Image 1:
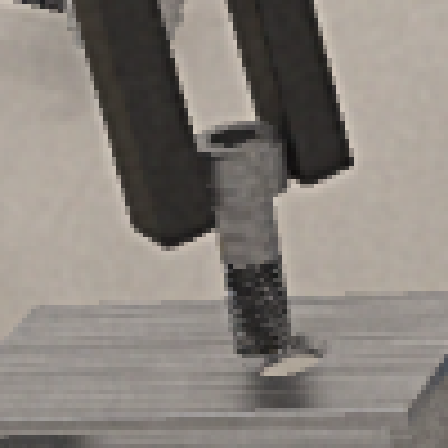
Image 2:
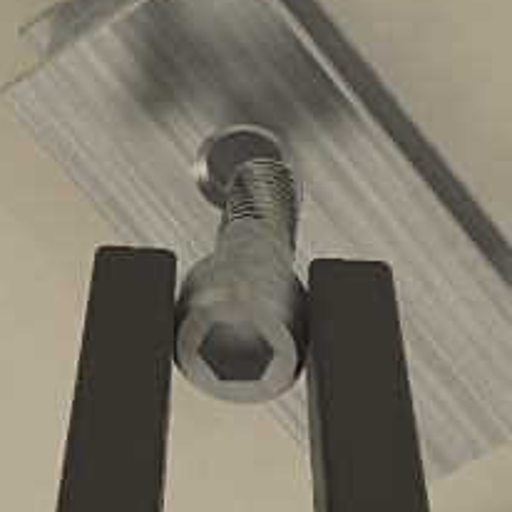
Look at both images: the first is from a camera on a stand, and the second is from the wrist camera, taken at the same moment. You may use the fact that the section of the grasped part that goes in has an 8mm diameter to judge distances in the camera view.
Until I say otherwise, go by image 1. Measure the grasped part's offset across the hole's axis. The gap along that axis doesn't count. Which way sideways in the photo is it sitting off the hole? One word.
left
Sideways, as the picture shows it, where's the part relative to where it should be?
Too far left
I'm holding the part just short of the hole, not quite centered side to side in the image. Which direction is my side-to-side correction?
Rightward.
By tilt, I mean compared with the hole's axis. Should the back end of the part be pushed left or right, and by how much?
Left, 6°
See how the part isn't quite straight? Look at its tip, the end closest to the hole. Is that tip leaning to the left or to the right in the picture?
Left
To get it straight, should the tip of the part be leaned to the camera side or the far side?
Lean it 3° to the far side.
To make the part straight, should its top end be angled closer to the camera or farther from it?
It should be angled closer to the camera.
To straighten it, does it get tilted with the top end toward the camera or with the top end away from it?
Top toward
